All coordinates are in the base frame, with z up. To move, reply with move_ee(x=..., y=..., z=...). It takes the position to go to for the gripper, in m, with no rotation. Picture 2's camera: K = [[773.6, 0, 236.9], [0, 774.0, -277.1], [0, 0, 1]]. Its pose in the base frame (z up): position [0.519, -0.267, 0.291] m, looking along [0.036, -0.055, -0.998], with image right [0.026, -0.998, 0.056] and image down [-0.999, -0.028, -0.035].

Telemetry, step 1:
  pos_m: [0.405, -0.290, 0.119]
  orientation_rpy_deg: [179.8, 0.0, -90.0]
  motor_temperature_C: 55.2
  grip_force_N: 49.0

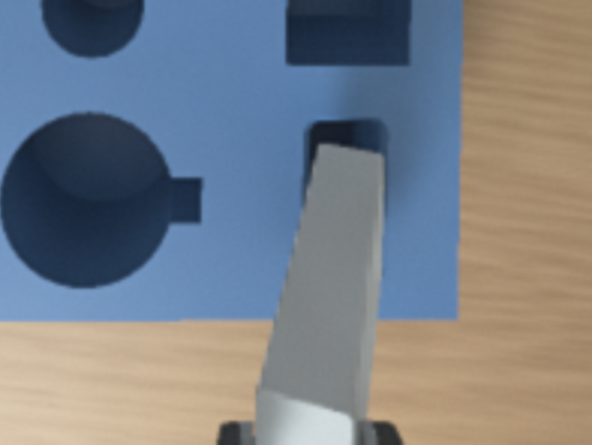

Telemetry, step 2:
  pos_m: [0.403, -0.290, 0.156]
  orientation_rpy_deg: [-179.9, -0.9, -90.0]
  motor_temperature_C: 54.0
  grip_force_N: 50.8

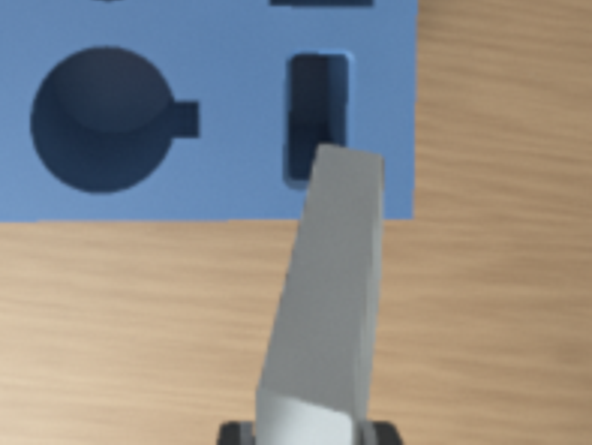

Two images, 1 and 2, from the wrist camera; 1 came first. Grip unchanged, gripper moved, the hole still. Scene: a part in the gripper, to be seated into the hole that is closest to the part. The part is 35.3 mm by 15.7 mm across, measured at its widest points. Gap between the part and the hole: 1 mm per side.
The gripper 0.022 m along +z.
move_ee(x=0.403, y=-0.290, z=0.178)

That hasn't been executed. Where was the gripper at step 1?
[0.405, -0.290, 0.119]
